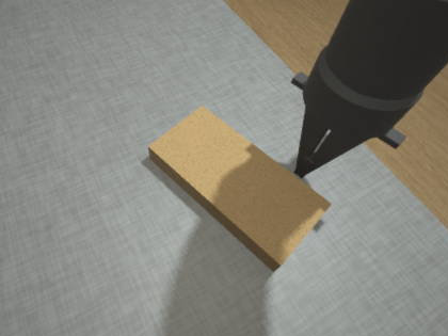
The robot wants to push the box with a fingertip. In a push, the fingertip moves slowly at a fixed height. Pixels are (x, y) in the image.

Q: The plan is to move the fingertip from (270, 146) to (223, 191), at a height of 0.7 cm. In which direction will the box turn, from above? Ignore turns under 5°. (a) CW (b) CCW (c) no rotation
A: c
